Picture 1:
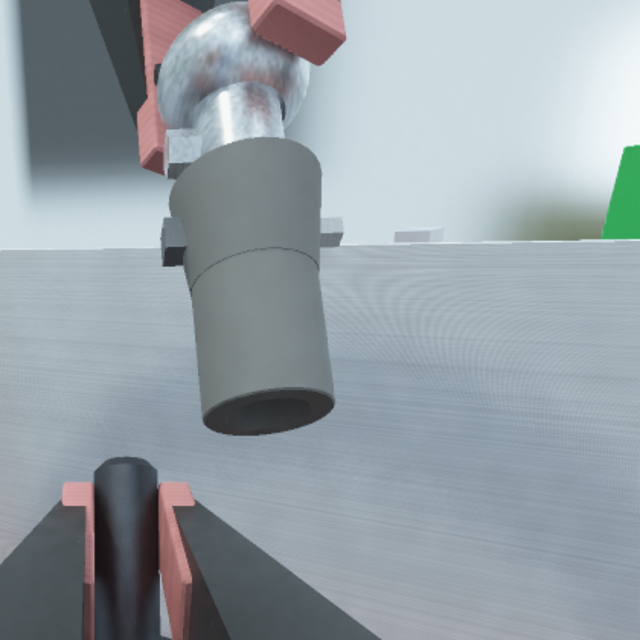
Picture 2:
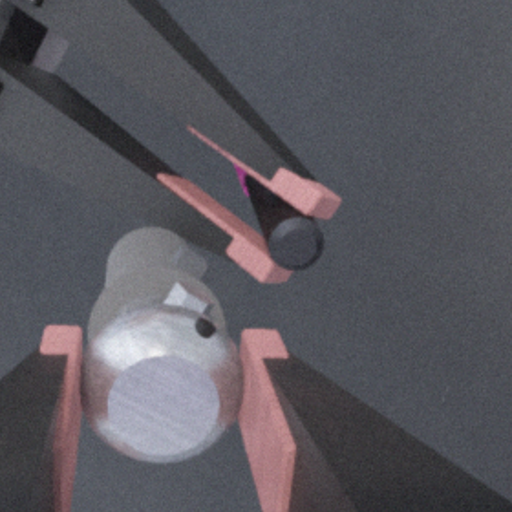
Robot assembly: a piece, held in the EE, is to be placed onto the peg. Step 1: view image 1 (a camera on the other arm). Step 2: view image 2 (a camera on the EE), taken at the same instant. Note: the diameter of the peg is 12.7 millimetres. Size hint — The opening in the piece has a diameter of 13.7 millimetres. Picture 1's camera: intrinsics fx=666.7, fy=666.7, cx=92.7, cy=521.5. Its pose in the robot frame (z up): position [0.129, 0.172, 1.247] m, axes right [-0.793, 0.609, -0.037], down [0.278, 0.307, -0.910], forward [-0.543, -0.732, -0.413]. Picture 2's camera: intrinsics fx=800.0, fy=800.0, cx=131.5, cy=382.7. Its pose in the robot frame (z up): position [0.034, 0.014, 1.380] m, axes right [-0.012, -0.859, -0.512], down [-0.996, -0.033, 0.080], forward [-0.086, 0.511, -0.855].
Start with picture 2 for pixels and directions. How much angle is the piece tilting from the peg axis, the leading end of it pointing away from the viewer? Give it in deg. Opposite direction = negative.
1

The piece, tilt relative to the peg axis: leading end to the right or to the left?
Left

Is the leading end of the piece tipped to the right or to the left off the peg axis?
Left

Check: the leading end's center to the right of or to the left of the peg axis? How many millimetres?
Left, 33.7 mm

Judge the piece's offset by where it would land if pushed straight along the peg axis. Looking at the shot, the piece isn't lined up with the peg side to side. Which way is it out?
Left

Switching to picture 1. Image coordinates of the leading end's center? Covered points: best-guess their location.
(267, 415)

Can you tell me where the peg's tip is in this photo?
(125, 462)

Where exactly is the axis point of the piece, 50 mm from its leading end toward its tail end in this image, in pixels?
(238, 145)

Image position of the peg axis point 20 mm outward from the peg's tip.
(124, 367)

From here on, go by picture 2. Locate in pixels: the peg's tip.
(297, 247)

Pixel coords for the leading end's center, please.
(151, 270)

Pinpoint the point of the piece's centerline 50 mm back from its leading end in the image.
(158, 355)

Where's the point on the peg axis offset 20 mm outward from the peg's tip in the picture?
(311, 276)

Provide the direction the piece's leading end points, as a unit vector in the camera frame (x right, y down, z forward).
[0.00, -0.42, 0.91]

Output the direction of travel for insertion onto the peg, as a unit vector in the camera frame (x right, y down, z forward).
[0.04, -0.45, 0.89]

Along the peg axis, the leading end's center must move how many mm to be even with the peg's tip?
0.7 mm

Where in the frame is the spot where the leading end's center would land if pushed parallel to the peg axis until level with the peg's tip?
(151, 269)

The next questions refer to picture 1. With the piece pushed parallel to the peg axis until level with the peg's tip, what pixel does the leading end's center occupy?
(268, 419)

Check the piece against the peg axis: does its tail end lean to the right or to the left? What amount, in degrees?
Left, 3°

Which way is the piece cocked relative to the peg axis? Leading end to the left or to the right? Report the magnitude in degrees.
Right, 3°
